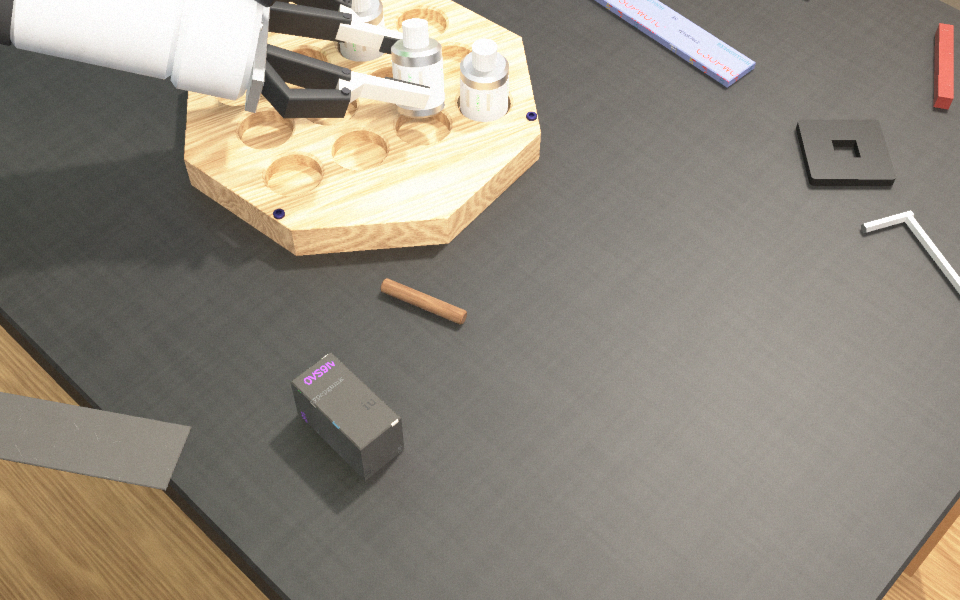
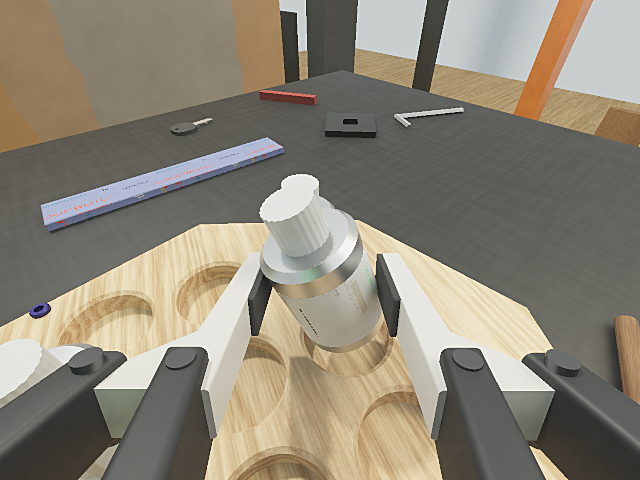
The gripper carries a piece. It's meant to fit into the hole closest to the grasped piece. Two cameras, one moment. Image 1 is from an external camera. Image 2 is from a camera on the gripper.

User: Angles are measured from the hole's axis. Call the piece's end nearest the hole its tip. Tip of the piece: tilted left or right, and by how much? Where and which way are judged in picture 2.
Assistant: Right by 18.7°
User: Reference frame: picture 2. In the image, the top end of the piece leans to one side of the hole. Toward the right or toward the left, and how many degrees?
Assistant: Toward the left, 18.7°
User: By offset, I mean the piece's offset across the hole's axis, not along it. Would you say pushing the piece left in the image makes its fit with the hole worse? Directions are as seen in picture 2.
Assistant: Yes
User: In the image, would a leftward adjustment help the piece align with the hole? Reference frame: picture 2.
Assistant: No
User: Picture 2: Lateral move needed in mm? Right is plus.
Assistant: 1 mm
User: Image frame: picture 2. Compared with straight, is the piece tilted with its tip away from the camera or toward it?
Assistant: It's tilted with its tip away from the camera.
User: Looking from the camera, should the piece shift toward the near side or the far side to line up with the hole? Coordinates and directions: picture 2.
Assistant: Far side
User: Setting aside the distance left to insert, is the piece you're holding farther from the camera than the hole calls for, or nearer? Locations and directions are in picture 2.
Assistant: Nearer
